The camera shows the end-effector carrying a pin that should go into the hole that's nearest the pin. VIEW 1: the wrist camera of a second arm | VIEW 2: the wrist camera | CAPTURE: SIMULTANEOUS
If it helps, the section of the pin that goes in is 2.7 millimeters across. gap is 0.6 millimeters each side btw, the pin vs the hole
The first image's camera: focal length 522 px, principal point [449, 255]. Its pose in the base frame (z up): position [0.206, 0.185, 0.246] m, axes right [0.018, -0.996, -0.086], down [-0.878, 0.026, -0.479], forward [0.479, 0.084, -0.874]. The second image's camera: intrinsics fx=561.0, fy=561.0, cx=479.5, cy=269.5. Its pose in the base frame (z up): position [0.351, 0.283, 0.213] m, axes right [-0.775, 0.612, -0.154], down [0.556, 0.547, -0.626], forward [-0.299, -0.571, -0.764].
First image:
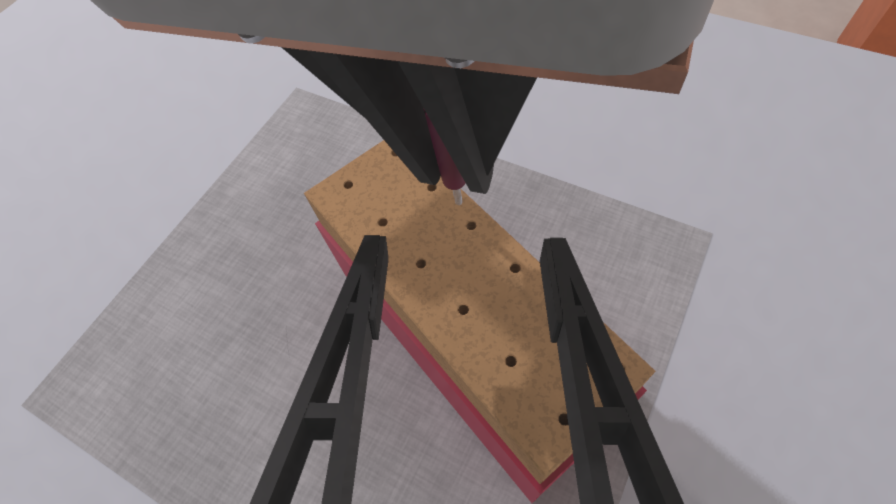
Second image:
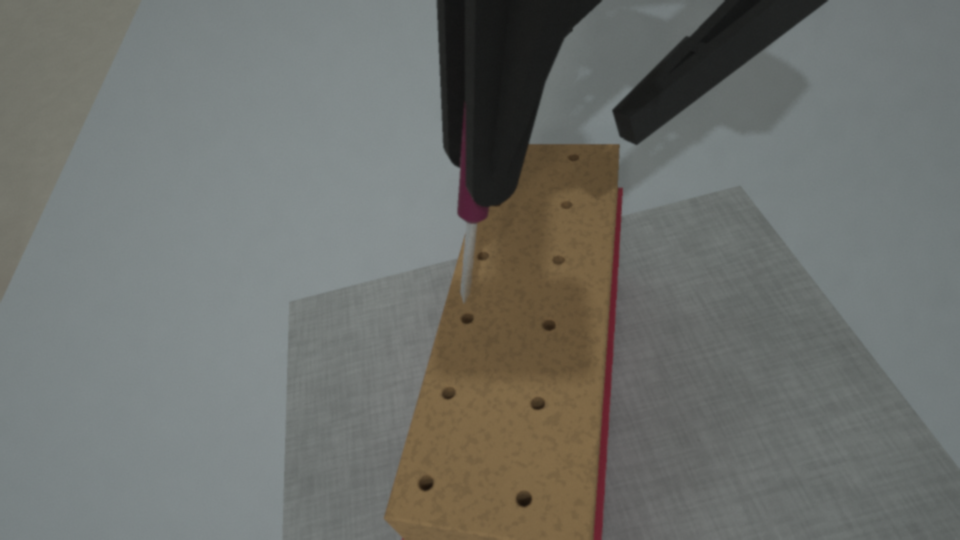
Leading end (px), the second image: [464, 303]
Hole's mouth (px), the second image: [467, 317]
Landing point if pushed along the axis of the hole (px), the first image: [461, 223]
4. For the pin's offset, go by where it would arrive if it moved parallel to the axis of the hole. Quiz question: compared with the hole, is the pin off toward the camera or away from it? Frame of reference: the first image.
Away from it
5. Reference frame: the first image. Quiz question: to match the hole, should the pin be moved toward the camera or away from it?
Toward it
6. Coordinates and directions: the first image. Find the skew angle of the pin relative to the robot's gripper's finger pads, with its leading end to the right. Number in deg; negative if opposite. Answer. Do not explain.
-8
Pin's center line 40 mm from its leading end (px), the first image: [452, 166]
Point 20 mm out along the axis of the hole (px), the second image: [454, 276]
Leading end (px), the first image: [459, 204]
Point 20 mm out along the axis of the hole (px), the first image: [468, 195]
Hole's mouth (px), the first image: [471, 225]
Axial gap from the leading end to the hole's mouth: 13 mm
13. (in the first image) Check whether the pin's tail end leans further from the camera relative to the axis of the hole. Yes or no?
No
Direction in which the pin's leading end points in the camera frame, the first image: [0.07, 0.18, 0.98]
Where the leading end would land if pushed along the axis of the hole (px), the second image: [471, 327]
